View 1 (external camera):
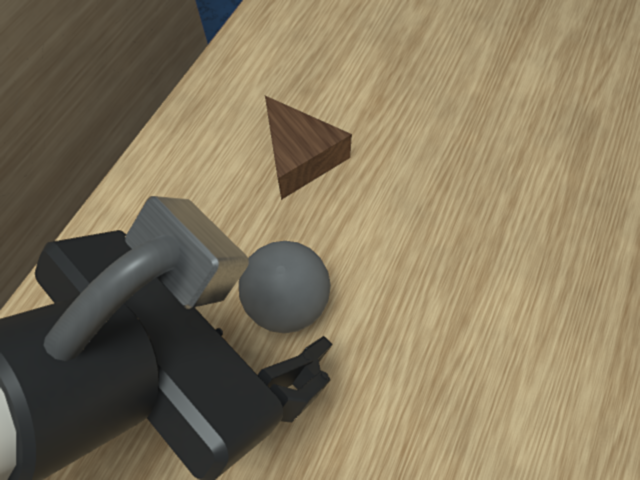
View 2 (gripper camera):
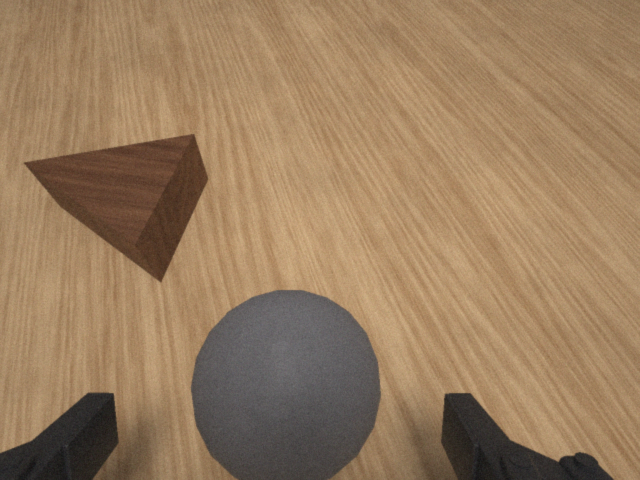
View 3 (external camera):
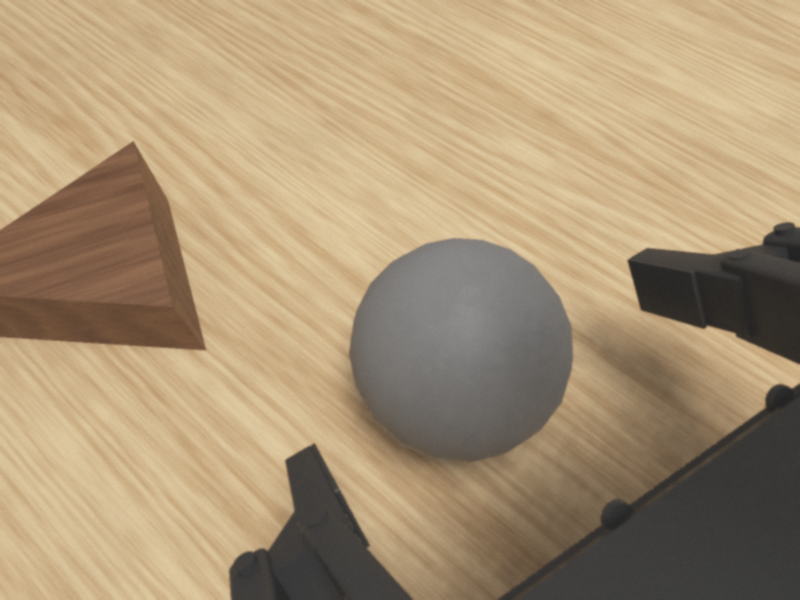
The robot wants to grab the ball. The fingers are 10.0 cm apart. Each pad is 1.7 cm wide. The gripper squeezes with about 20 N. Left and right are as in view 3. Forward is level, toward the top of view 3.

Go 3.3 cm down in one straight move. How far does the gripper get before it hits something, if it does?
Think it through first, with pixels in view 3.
Path of the gripper's tip: [492, 370] to [478, 407]
Height above the table: 4.9 cm to 1.5 cm
Nothing is in the way.
Answer: All the way
